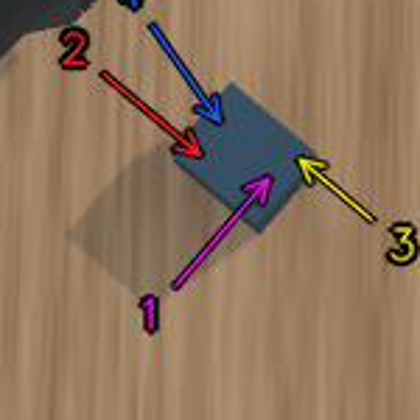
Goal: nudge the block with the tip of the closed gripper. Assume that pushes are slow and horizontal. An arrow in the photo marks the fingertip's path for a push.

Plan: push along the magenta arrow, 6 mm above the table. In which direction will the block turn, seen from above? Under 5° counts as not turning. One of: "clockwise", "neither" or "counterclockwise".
counterclockwise
